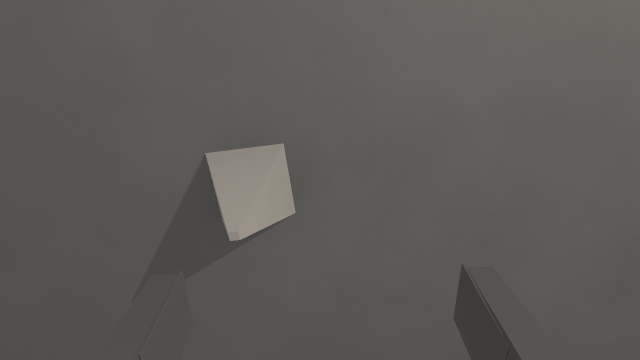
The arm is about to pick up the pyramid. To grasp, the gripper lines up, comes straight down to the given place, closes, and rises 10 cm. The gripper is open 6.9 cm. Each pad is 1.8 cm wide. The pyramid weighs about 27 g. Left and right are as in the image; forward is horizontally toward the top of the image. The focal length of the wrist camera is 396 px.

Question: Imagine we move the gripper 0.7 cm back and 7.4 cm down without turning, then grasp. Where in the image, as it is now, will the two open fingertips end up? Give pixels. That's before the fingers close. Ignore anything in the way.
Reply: (239, 193) and (398, 190)

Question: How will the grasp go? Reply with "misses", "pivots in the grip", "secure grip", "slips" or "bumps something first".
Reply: bumps something first
